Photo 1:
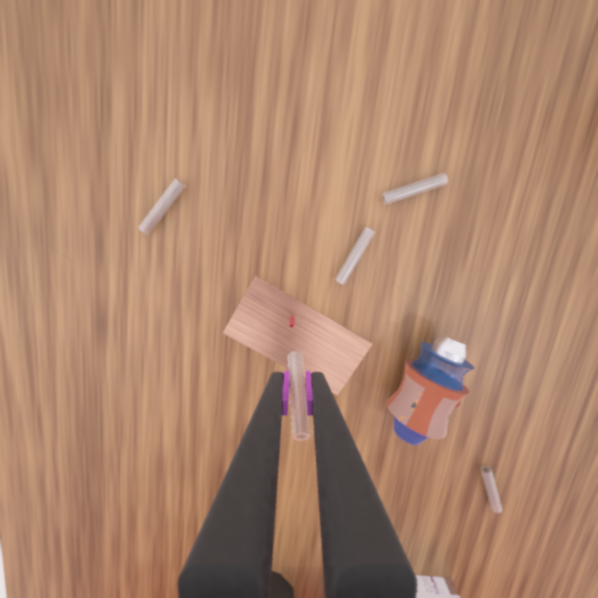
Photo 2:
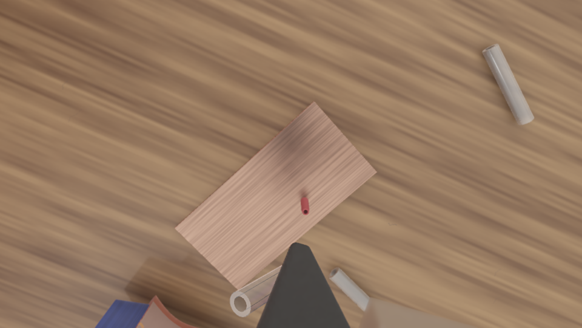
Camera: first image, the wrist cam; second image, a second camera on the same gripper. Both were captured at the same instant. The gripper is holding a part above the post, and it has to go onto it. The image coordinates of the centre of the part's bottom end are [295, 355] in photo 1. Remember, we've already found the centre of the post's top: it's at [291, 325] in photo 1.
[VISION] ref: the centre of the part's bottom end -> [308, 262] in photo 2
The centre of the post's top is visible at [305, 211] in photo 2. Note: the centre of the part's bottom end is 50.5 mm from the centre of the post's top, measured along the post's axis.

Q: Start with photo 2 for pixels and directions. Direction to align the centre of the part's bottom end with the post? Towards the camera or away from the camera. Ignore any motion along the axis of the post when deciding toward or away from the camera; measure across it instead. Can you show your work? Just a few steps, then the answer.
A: Photo 2: leading end at [308, 262], post at [305, 211]
Photo 1: leading end at [295, 355], post at [291, 325]
Let g be the gap along the axis, d the offset away from photo 2's camera, and s the offset to the right in photo 2
s ≈ -0.9 mm
In photo 2 it looks 18.9 mm out along the axis: 0.33 g + 0.95 d + 0.01 s = 18.9
In photo 1 it looks 15.2 mm out along the axis: 0.31 g - 0.42 d - 0.86 s = 15.2
Solving: g = 50.0 mm, d = 2.5 mm
Final answer: towards
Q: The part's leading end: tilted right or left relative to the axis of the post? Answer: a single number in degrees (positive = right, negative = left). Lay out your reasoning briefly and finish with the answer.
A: Leading end at [308, 262]
30 mm back along its center line: [263, 290]
If it were straight, that would be at [311, 304]
The difference has a component of 47.9 px left
At about 3.16 px/mm, that's 47.9 / 3.16 = 15.2 mm
Its back end leans asin(15.2 / 30) = 30° that way, so its leading end points right
Final answer: 30
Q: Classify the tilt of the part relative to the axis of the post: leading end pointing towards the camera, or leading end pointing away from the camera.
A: away
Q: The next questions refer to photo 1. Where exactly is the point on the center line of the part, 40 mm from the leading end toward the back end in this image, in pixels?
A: [301, 432]
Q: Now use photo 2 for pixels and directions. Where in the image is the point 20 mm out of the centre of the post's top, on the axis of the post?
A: [307, 226]
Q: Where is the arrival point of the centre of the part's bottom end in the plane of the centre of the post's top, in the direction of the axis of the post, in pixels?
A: [304, 217]
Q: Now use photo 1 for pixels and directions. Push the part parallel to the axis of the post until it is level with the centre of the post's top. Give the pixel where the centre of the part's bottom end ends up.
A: [295, 325]
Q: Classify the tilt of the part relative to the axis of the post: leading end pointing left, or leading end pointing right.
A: left
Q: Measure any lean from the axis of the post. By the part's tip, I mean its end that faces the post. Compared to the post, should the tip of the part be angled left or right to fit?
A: Right.
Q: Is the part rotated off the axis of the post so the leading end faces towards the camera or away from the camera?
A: towards
